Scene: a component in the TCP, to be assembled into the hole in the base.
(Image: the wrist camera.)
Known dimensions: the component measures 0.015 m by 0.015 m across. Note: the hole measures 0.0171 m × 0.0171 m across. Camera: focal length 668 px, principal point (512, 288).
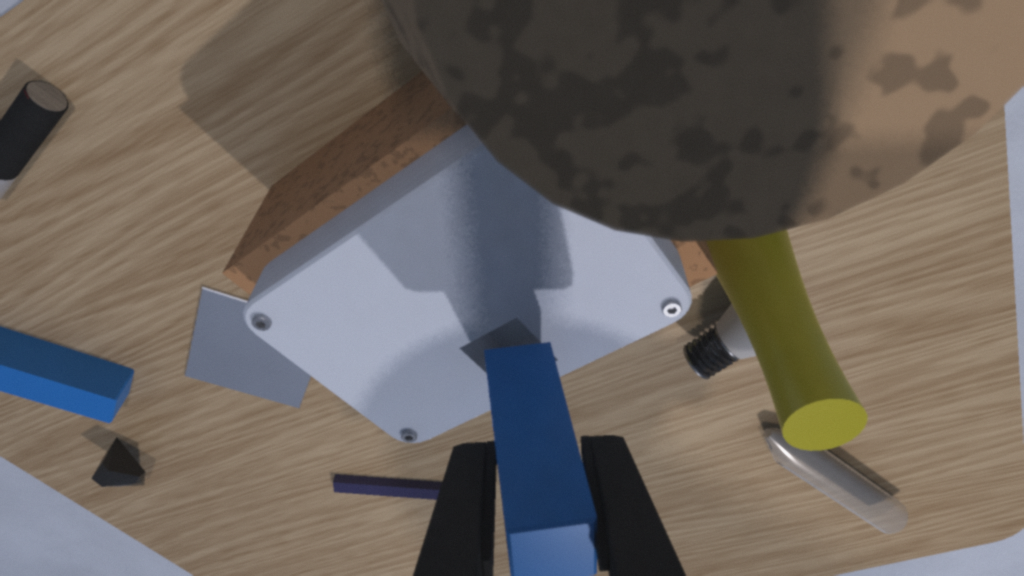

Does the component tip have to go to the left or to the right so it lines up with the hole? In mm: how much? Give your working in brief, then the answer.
Tip at (519, 370), hole at (509, 354)
Gap along the axis ≈ 7.6 mm
Pushed straight in, it lands at (519, 347)
Its miss has a component of 10.1 px to the right
Scale that way ≈ 4.16 px/mm
Offset = 10.1 / 4.16 = 2.4 mm
Answer: left, 2.4 mm
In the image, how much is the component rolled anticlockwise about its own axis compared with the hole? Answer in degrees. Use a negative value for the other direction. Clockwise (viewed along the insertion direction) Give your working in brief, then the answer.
Across its tip, its midline runs from (489, 373) to (548, 366)
Matched to the hole, that would run from (495, 385) to (543, 354)
So it's rolled about 33° clockwise
Answer: -33
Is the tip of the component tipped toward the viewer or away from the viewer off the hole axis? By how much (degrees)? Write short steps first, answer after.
If it were straight, the component would be seen about 47° from end-on
It's seen about 39° from end-on
Its rear end leans 47 - 39 = 8° toward the viewer, so its tip points away from the viewer
Answer: away, 8°
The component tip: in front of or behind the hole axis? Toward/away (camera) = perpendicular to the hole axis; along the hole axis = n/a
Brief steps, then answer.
Tip at (519, 370), hole at (509, 354)
Gap along the axis ≈ 7.6 mm
Pushed straight in, it lands at (519, 347)
Its miss has a component of 7.2 px toward the viewer
Scale that way ≈ 2.96 px/mm
Offset = 7.2 / 2.96 = 2.4 mm
Answer: in front
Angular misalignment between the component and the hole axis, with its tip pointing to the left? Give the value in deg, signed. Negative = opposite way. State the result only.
7
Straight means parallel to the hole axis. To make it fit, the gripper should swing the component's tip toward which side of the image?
Right
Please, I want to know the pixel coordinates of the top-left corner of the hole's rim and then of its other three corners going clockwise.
(459, 348), (516, 317), (558, 360), (501, 387)
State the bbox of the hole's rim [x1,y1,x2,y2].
[459, 317, 558, 387]
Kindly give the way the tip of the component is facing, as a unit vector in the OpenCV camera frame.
[-0.11, -0.52, 0.85]
